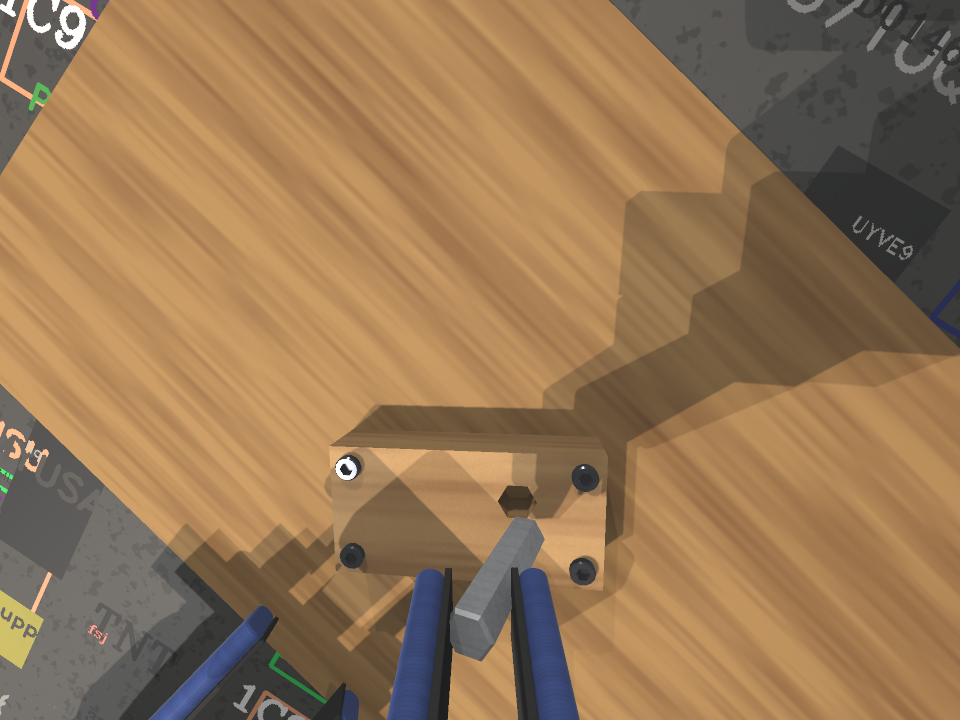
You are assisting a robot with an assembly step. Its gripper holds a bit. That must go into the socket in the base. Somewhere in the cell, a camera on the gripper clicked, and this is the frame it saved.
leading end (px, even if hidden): [525, 533]
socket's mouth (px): [517, 502]
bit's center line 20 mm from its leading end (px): [496, 585]
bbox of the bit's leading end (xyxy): [510, 518, 541, 548]
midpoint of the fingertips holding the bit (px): [481, 601]
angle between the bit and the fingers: 24 degrees
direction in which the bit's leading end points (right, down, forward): [0.39, -0.12, 0.91]
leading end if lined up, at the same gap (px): [516, 517]
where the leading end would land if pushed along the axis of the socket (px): [525, 517]

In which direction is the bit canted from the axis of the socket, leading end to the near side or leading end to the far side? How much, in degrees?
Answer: 0 degrees

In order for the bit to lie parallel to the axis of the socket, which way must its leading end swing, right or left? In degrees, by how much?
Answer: 16 degrees left

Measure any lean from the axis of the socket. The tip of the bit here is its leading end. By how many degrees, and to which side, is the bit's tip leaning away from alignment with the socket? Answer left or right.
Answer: 16 degrees, right

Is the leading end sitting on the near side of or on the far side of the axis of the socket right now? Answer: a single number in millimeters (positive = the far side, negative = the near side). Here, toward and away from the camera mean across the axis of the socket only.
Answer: 4

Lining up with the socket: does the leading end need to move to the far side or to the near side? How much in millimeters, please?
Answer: 4 mm to the near side

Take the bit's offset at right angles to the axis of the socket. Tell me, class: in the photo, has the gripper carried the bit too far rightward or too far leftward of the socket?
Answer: It has carried it too far rightward.

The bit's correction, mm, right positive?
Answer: -2 mm
